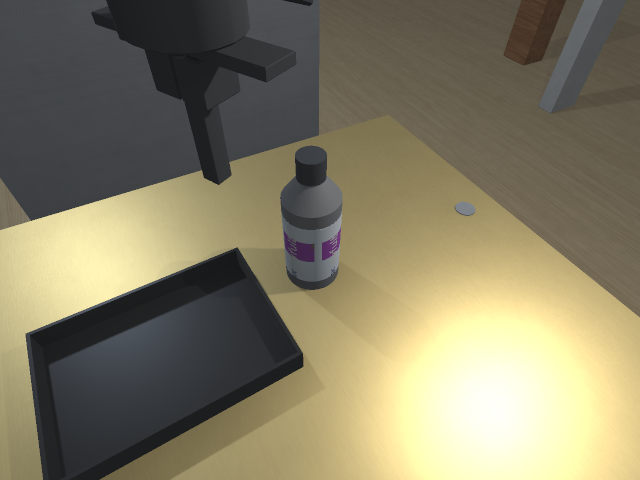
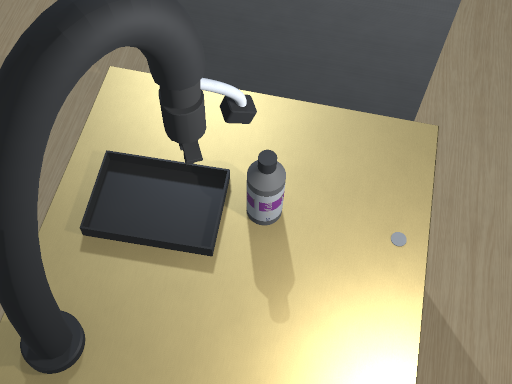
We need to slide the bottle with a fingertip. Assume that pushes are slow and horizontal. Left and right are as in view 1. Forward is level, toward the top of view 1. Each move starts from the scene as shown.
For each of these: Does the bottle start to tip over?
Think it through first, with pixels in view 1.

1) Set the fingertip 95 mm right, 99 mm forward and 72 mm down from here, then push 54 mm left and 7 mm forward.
Center of mass: (311, 229)
Path: (358, 172) to (297, 167)
The push is 143 mm up, and the edge of the base is 30 mm past the center of mass.
Tipping takes table friction over about 0.2, and most tables have more.
Answer: Yes.

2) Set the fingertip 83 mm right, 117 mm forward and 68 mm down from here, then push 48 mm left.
Center of mass: (311, 229)
Path: (344, 157) to (291, 157)
The push is 146 mm up, and the edge of the base is 30 mm past the center of mass.
Tipping takes table friction over about 0.2, and most tables have more.
Answer: Yes.
